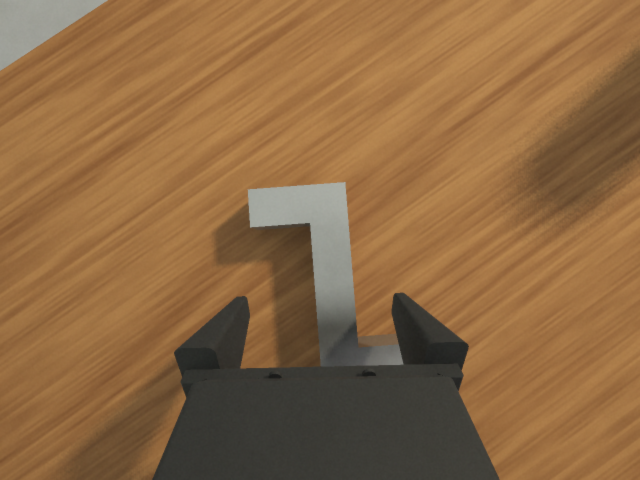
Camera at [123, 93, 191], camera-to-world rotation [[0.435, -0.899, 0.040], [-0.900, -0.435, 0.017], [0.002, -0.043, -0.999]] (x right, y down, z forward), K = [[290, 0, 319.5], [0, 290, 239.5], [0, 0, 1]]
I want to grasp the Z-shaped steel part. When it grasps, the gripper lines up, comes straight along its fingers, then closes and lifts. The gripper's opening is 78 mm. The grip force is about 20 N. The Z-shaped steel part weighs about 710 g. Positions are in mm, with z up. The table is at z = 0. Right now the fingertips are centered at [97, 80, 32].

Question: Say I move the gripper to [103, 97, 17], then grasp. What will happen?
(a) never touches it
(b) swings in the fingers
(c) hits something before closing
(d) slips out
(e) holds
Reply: e

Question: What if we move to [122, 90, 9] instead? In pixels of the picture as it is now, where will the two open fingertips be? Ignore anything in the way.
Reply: [259, 257] and [384, 254]
